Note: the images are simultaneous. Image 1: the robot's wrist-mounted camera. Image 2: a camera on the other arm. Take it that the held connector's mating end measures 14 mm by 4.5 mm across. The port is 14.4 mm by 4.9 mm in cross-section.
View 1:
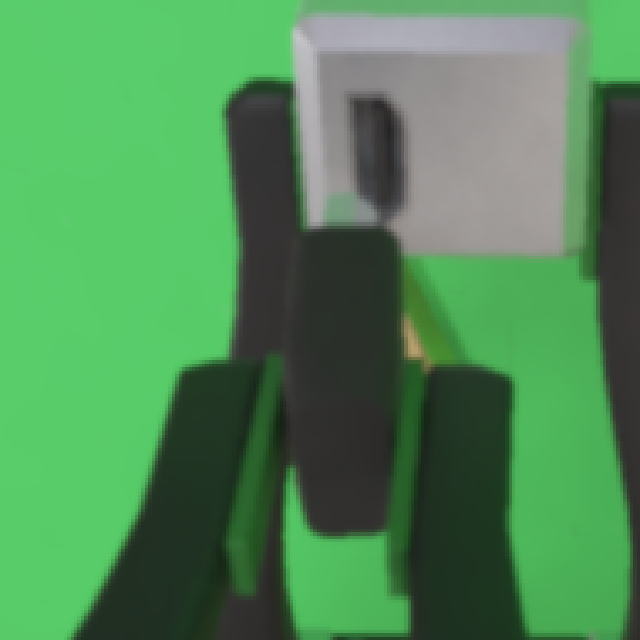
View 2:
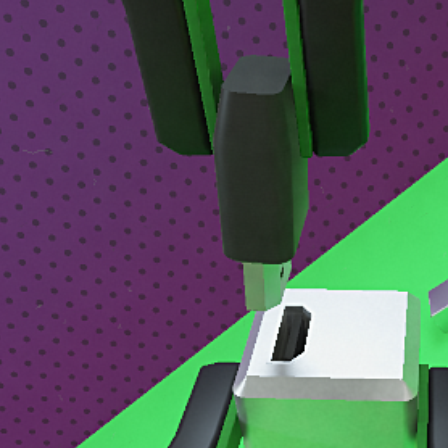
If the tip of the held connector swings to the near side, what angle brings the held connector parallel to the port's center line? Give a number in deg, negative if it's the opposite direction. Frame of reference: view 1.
+3

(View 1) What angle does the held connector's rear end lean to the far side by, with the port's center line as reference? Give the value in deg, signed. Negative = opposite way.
-3

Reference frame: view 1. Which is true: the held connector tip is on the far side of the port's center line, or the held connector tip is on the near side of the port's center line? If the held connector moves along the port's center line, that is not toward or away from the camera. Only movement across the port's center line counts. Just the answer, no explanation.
far side

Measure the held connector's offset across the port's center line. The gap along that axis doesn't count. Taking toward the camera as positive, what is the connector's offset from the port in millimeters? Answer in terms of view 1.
-3 mm

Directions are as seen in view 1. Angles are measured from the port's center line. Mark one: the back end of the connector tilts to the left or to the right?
right

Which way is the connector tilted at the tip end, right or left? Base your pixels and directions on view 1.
Left

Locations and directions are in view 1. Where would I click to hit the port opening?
[379, 162]

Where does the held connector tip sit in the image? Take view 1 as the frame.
[354, 256]

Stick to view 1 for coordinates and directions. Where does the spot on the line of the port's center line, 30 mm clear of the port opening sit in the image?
[354, 354]

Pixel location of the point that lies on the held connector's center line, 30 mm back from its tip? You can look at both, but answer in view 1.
[345, 463]

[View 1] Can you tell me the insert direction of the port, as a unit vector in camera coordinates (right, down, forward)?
[0.01, -0.63, 0.78]

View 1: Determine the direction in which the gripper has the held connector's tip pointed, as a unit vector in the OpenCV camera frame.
[-0.05, -0.59, 0.80]

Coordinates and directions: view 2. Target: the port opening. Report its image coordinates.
[293, 332]

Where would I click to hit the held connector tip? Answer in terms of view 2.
[271, 285]

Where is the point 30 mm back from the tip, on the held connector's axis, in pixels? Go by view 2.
[260, 81]

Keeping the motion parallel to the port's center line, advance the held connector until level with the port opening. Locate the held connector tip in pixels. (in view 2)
[279, 345]

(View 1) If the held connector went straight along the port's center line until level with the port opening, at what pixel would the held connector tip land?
[364, 190]

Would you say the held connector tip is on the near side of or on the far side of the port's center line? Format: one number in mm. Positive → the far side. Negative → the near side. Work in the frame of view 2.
-3

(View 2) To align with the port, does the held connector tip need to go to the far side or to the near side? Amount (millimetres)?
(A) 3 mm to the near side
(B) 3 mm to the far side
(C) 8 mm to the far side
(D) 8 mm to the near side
B
